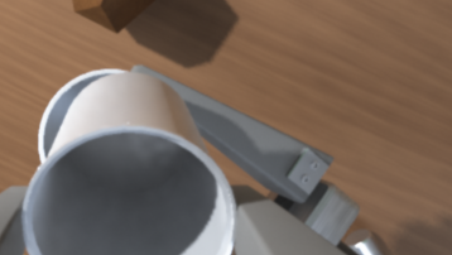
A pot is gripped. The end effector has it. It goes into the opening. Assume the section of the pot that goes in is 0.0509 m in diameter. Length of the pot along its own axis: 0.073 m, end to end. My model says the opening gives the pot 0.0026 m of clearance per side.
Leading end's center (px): [128, 136]
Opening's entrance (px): [111, 142]
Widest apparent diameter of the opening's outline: 137 px
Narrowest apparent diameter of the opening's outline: 134 px
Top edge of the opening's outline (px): [111, 73]
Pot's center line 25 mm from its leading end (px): [128, 160]
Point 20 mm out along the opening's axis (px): [118, 145]
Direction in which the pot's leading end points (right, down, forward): [0.00, -0.42, 0.91]
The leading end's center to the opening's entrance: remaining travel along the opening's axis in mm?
Unclear when looking along the axis: about 0 to 16 mm. A look from the side would settle it.
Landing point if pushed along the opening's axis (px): [124, 135]
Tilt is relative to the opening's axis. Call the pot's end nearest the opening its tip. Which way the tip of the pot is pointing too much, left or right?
It points too much to the right.
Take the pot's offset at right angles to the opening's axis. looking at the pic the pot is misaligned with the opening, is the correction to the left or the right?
to the left
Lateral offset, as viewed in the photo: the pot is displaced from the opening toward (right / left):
Right
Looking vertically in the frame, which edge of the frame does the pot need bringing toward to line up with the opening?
The bottom edge
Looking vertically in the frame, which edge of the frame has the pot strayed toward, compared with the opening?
The top edge
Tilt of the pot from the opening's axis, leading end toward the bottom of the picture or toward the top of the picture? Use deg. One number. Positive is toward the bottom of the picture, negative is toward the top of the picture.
-18.0
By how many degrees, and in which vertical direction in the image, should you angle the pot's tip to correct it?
18.0° down
